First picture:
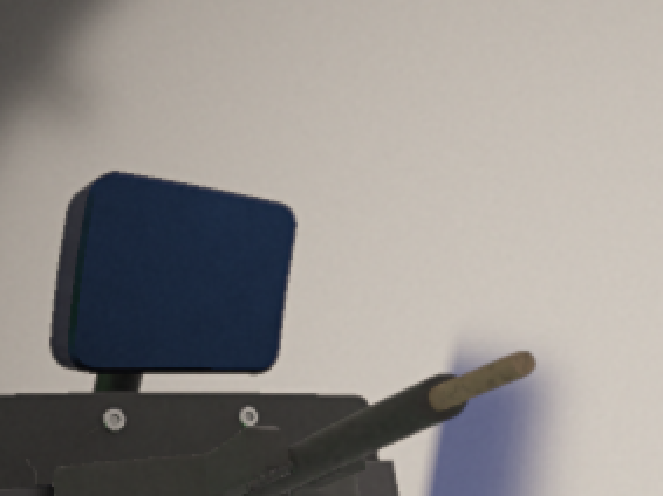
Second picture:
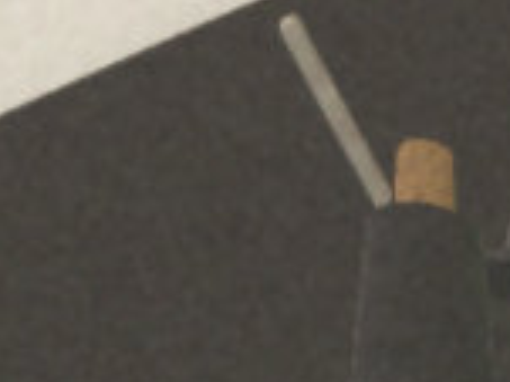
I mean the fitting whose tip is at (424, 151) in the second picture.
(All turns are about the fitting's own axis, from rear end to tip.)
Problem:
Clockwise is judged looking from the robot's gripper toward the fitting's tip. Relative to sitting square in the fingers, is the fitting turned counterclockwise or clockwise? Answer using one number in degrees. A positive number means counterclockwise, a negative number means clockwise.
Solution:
-17
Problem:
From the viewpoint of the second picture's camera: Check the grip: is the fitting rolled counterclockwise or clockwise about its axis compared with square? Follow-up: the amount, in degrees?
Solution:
Clockwise, 17°
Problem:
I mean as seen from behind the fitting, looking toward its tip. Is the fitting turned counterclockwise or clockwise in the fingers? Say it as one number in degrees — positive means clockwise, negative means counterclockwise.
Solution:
17
